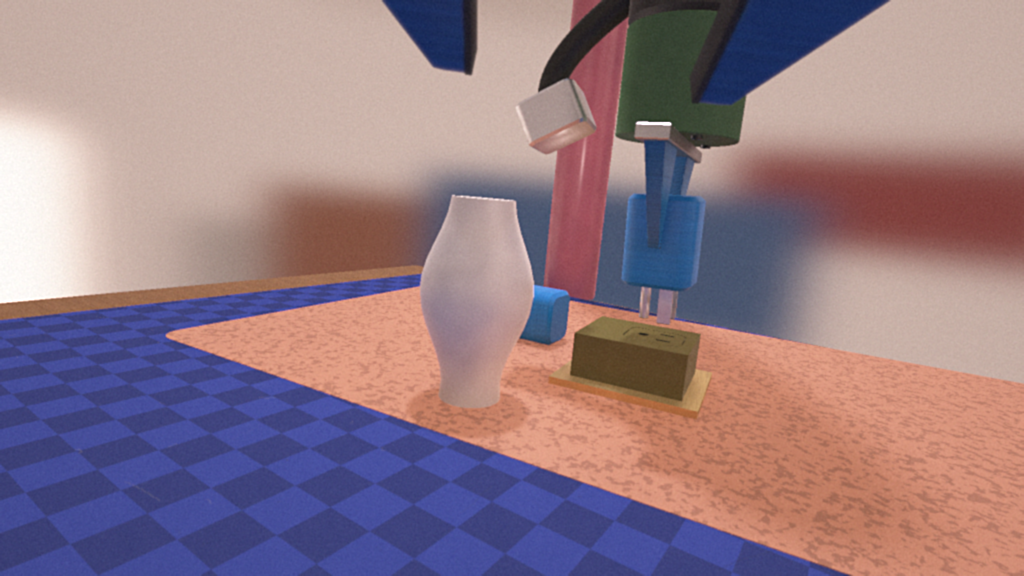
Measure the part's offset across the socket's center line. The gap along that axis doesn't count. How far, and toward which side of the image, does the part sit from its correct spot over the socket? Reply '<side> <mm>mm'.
left 1mm

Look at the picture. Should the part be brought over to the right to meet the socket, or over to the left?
right

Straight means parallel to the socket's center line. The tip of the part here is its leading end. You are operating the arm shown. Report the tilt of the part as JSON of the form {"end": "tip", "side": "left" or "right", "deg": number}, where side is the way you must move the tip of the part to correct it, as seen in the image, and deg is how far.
{"end": "tip", "side": "left", "deg": 2}

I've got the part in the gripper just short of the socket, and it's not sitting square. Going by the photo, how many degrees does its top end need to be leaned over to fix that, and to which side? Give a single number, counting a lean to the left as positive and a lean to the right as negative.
-2°

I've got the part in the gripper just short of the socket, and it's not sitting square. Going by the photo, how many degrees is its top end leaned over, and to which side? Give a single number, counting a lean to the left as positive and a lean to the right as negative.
2°

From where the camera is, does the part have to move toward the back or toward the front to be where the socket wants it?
back
